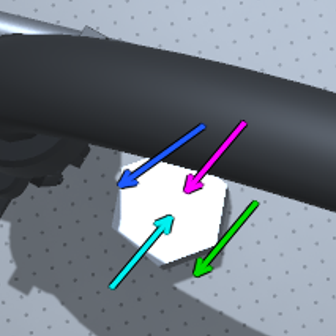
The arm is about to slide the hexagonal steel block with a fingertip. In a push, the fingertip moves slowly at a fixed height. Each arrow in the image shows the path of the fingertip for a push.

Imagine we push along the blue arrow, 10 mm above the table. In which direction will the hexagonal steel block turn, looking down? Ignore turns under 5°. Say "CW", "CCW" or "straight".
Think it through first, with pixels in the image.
The push goes from (202, 126) to (121, 184).
In the image, it goes mostly left.
The center of mass is at (171, 209).
The push's line passes above the center of mass.
Pushing left, above the center of mass, turns it counterclockwise.
Answer: CCW
